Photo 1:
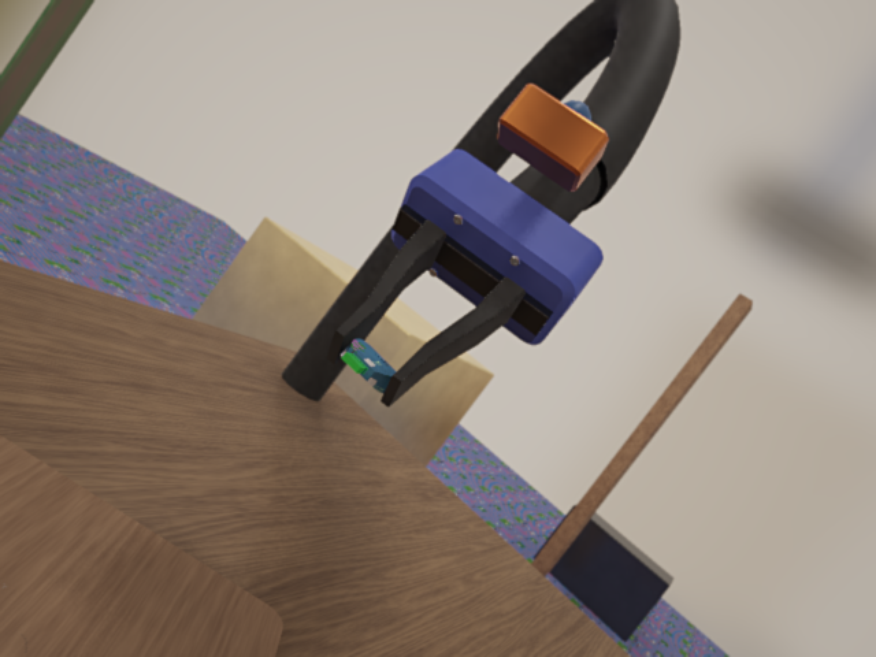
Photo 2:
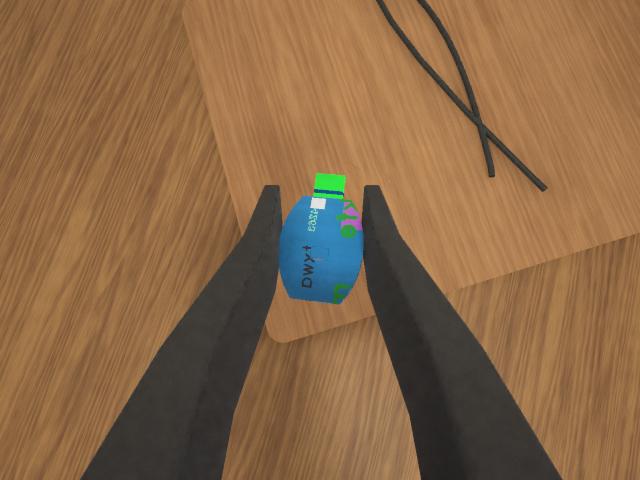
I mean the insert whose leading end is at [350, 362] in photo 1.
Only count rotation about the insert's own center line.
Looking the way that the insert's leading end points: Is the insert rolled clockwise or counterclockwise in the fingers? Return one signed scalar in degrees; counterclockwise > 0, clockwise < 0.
+5
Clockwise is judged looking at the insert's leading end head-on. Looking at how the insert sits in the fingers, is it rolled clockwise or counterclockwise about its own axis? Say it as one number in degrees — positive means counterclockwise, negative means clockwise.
-5
